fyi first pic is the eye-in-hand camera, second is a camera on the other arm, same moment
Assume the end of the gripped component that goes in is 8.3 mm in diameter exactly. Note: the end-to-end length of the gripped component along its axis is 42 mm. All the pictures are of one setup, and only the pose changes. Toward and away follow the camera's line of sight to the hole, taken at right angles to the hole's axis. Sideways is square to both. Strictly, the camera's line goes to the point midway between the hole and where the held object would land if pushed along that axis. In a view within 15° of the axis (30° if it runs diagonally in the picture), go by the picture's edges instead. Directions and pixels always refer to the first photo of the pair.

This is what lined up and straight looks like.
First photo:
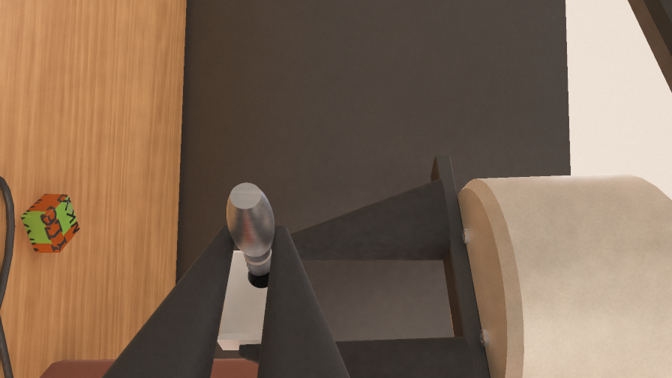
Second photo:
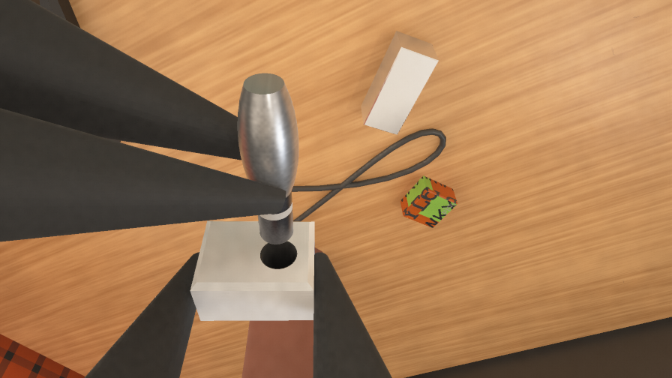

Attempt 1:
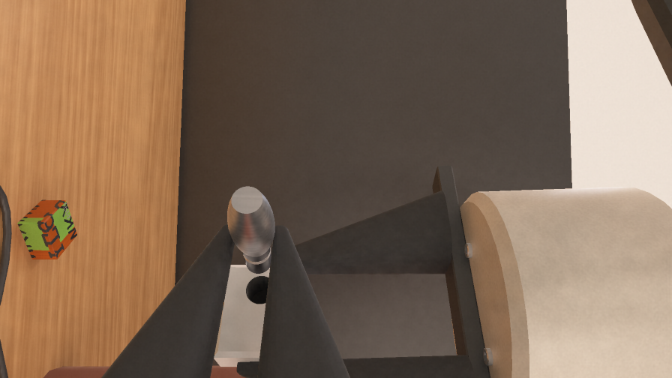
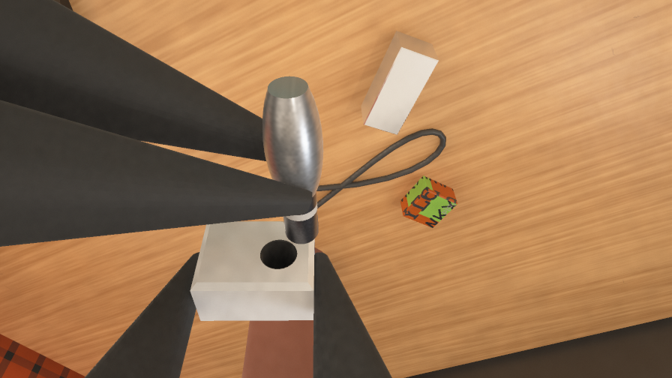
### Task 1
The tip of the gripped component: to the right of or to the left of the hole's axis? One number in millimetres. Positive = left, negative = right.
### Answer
-1

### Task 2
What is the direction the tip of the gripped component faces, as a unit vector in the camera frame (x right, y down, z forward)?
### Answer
[-0.08, 0.49, 0.87]

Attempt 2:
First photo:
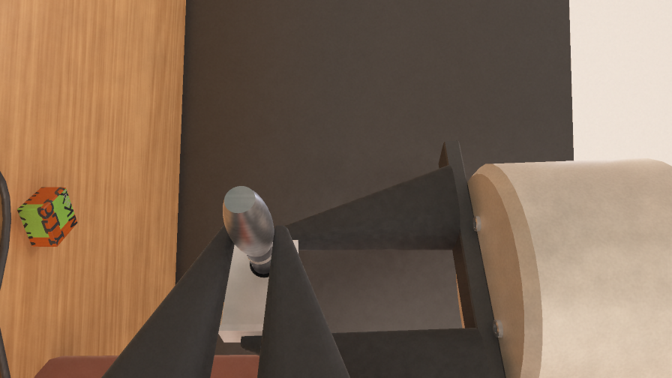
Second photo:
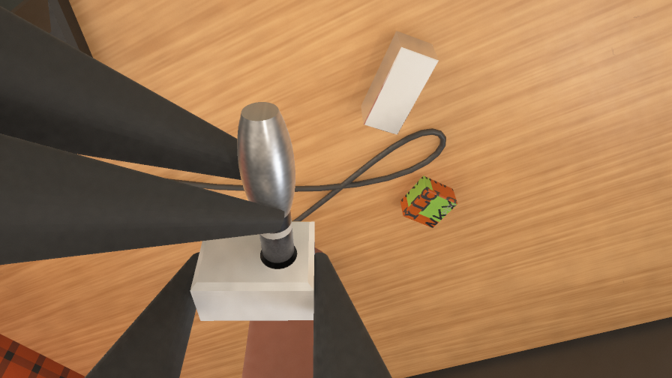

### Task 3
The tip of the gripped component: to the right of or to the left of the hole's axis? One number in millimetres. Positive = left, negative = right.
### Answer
0

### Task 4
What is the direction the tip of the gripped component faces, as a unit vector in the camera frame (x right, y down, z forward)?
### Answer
[0.00, 0.50, 0.87]

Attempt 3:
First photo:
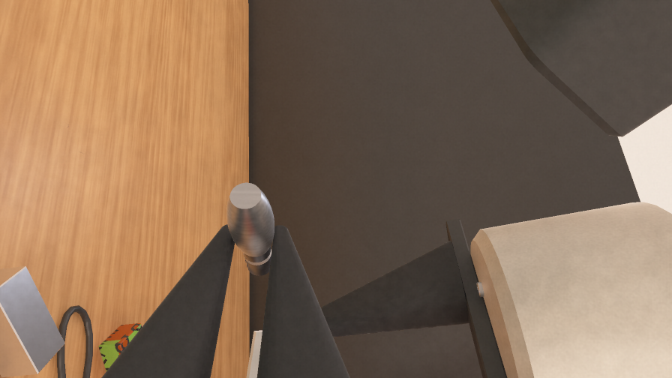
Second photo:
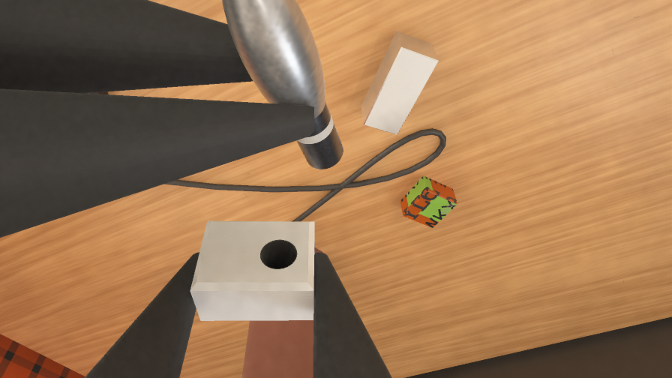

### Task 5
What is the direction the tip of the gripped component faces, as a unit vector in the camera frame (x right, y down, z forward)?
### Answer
[-0.06, 0.53, 0.85]

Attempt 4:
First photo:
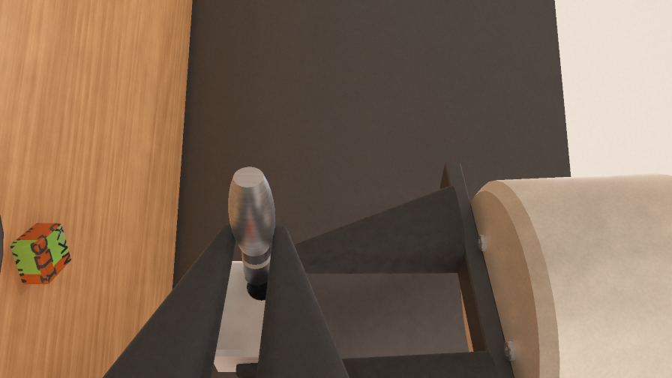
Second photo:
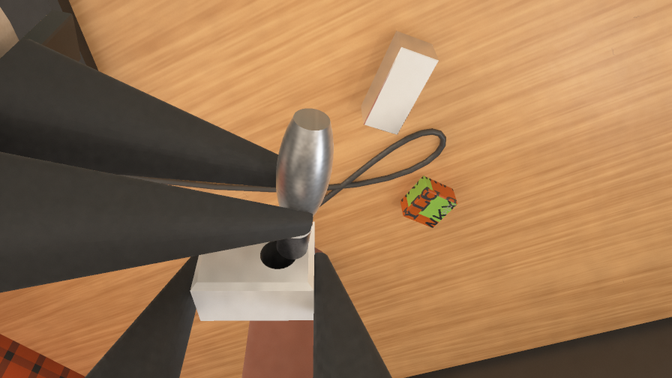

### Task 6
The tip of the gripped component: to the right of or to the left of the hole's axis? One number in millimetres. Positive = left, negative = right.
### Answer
1

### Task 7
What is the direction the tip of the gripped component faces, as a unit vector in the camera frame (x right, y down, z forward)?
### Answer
[-0.07, 0.71, 0.70]
